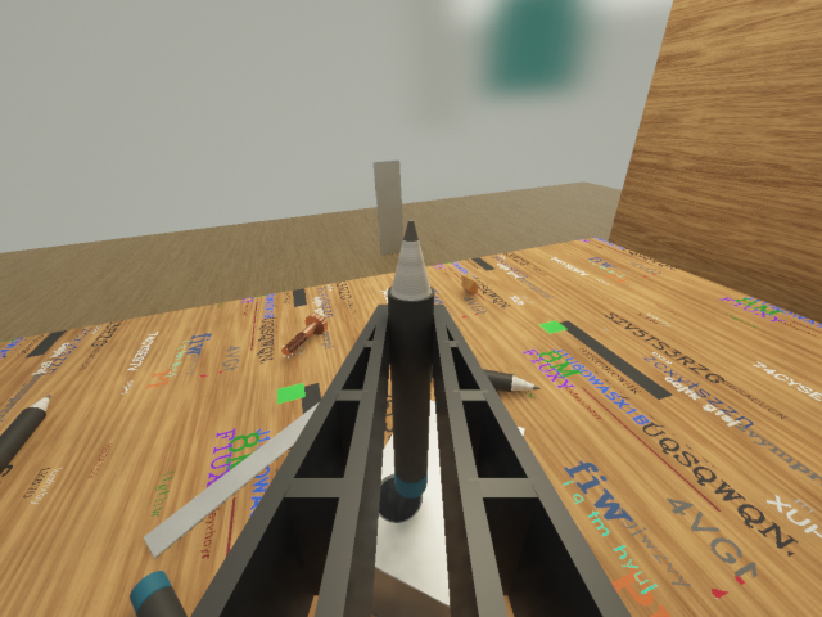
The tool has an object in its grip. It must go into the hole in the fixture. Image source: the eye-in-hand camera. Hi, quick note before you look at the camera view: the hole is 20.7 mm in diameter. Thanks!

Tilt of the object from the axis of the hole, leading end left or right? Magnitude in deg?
left, 2°

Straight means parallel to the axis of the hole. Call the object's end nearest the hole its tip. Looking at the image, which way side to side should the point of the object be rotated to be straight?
Right

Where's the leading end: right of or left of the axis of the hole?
right

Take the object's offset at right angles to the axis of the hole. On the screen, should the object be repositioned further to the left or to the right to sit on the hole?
It should be repositioned further to the left.

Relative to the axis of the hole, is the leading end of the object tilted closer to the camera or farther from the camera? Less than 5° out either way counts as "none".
none
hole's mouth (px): [397, 496]
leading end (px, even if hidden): [411, 483]
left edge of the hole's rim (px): [375, 499]
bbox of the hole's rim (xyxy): [375, 475, 420, 520]
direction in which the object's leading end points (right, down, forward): [0.00, 0.88, 0.48]
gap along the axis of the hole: 8 mm
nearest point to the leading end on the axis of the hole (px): [396, 486]
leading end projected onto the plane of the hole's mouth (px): [411, 493]
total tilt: 3°
